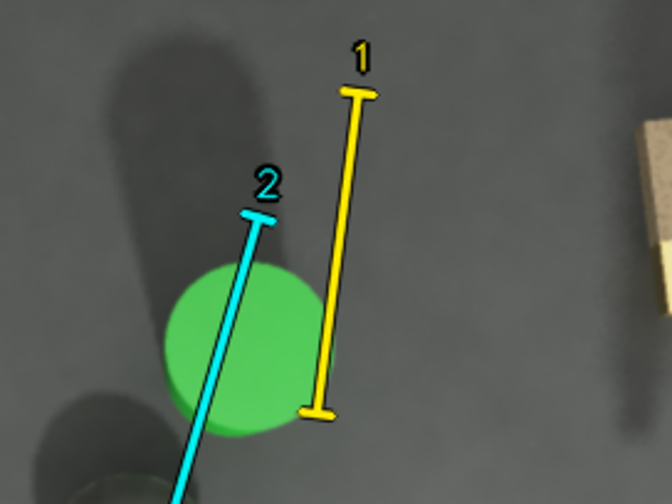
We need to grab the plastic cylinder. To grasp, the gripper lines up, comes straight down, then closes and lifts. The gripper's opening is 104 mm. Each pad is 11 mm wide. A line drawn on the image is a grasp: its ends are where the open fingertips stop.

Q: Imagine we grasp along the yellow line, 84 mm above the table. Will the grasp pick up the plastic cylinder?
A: No.
